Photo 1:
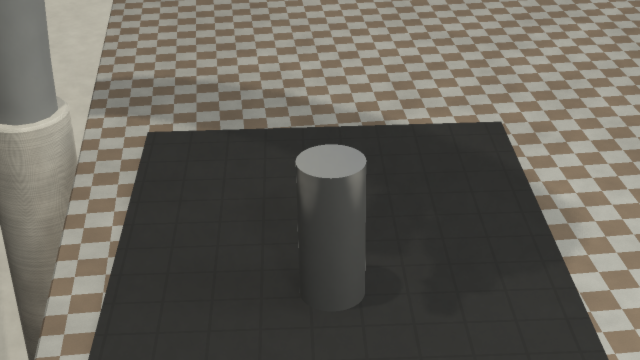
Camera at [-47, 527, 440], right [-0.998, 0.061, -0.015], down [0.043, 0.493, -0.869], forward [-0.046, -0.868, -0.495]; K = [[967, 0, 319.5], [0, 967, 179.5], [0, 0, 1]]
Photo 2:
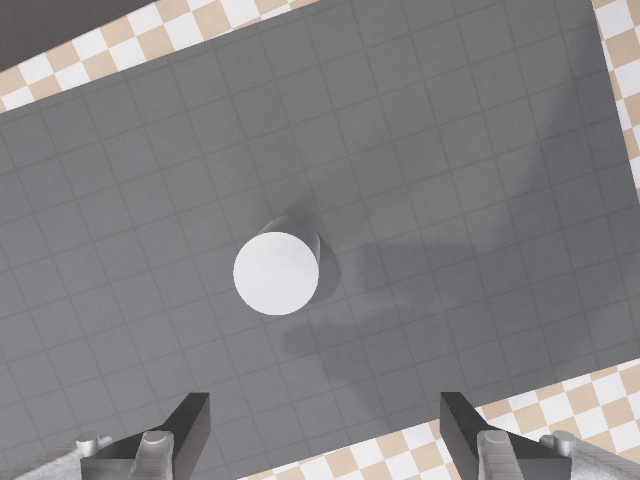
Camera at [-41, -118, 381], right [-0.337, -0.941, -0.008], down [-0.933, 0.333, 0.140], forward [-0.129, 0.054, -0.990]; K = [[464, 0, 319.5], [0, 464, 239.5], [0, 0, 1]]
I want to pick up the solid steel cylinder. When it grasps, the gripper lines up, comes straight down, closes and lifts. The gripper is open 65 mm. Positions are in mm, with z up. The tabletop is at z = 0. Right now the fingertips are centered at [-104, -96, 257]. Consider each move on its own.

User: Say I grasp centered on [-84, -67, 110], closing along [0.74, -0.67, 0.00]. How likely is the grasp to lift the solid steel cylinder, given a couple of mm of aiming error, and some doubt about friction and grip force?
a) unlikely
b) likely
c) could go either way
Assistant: c

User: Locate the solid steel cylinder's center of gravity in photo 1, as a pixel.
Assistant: [331, 228]

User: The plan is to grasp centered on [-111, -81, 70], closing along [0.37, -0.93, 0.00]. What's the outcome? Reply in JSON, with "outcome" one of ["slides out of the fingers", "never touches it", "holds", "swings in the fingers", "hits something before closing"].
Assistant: {"outcome": "slides out of the fingers"}

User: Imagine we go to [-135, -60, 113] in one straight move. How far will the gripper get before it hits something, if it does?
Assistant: All the way

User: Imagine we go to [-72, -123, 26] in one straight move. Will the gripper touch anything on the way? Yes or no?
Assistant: Yes

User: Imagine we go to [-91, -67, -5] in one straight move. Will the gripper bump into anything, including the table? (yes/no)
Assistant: yes

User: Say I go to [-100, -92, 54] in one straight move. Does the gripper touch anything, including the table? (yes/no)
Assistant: yes
